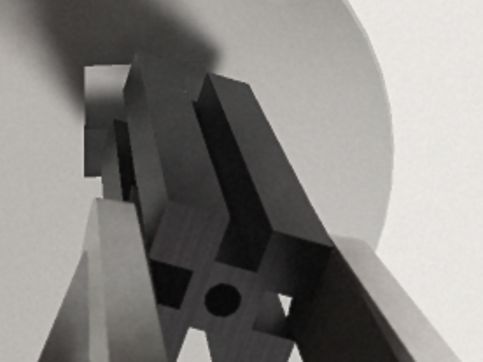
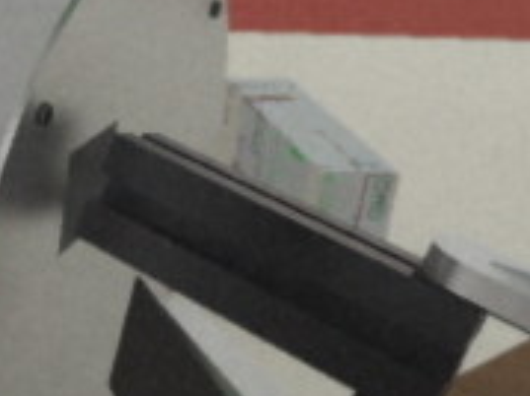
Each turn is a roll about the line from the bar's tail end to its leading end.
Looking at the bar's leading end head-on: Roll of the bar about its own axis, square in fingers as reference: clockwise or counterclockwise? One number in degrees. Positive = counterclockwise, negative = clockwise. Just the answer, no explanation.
7
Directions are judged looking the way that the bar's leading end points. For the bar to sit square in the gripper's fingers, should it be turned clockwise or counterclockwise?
counterclockwise
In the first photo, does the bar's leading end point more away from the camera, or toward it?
away
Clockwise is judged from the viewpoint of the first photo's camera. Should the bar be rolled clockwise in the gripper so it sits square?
no
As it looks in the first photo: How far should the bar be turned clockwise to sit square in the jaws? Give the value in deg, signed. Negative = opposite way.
-7
